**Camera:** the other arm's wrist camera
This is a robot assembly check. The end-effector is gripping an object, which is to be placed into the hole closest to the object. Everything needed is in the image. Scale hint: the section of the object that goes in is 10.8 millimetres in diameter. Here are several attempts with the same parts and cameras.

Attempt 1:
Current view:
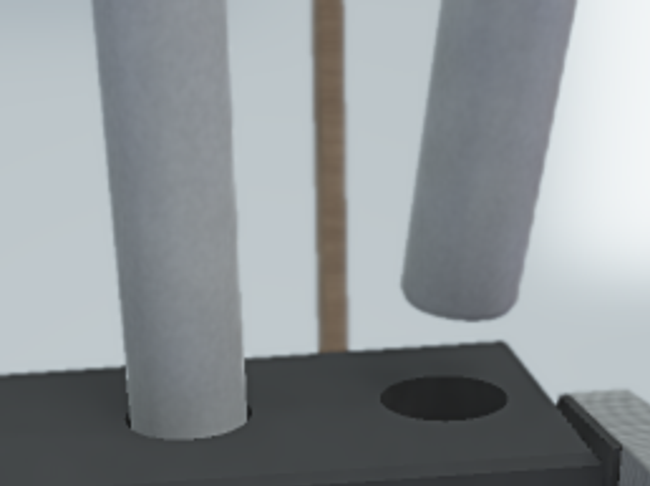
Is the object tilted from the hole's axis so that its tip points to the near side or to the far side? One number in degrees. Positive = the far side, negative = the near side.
4
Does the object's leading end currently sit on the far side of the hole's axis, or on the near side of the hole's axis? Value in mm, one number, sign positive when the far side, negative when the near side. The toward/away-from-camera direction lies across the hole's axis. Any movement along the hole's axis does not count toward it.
2.6
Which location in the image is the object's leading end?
(457, 300)
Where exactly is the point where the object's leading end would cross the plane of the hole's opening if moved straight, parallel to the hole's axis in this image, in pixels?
(453, 387)
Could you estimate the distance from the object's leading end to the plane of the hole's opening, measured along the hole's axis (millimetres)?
8.3 mm

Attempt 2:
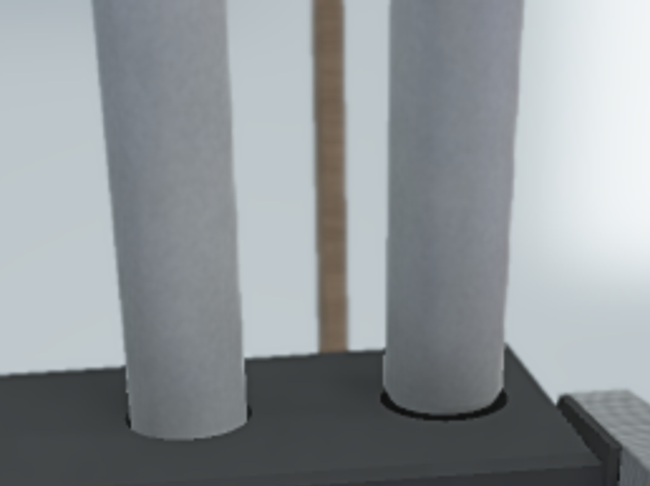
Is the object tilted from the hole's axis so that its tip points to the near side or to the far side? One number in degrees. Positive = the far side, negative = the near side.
0
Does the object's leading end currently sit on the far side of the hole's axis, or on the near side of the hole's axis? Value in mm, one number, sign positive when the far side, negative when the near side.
0.2
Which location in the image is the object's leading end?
(442, 395)
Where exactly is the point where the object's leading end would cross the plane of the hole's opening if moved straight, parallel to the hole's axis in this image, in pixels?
(442, 396)
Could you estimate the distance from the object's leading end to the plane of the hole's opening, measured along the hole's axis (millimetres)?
0.2 mm

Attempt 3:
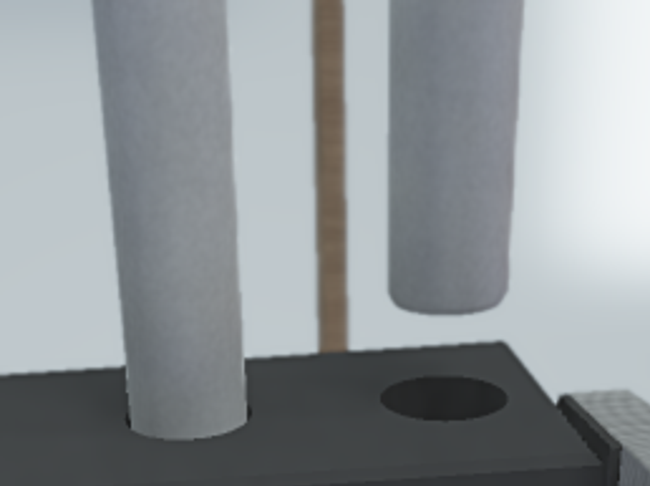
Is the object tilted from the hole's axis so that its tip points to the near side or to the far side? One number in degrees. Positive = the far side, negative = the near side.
0
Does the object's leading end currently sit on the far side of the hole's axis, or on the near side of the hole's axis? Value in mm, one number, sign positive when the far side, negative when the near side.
0.1
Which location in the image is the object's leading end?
(446, 299)
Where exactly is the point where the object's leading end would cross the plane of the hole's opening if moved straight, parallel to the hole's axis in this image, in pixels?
(443, 397)
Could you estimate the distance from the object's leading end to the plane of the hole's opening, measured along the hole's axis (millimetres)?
9.2 mm

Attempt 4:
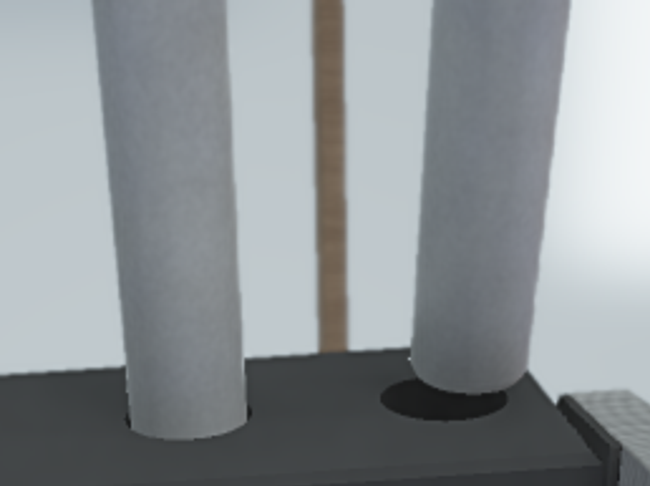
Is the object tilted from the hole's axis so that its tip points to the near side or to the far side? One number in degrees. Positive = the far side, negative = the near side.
5
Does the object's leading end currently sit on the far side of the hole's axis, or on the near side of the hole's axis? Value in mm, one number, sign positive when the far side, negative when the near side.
1.2
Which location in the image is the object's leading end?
(468, 370)
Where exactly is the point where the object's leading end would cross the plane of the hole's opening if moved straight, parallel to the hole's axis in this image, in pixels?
(467, 393)
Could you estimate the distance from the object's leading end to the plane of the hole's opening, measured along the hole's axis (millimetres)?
2.2 mm

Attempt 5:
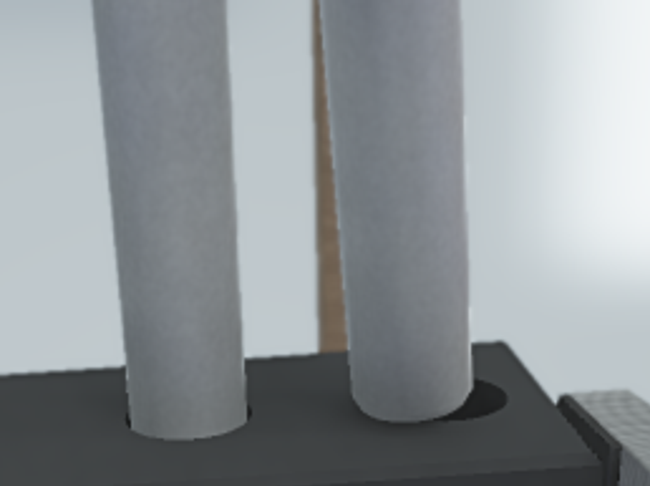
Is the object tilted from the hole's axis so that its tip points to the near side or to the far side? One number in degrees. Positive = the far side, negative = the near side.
5
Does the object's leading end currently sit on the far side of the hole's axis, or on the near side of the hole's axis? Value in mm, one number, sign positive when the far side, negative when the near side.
-3.2
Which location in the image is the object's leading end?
(412, 397)
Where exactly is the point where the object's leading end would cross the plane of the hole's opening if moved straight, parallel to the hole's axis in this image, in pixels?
(411, 410)
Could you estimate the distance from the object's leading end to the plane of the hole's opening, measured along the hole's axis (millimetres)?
1.2 mm
